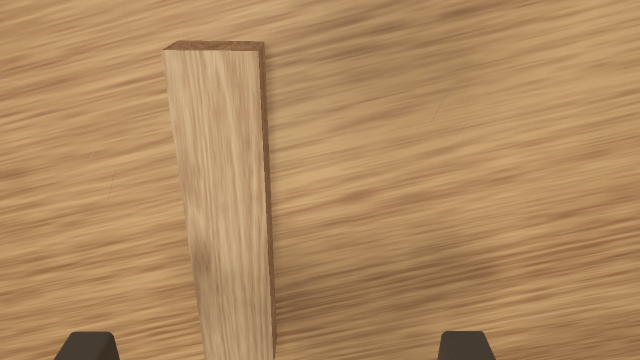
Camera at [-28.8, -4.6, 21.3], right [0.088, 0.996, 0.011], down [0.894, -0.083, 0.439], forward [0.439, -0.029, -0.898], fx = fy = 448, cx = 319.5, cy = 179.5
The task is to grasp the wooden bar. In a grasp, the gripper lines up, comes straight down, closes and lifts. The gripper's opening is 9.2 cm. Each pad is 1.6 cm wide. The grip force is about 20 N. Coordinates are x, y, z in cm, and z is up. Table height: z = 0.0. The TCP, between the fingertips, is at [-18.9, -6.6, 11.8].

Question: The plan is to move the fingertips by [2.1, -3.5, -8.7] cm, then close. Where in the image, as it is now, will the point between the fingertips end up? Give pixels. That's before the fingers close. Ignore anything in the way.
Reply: [225, 245]

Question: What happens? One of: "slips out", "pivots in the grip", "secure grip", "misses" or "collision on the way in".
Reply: misses
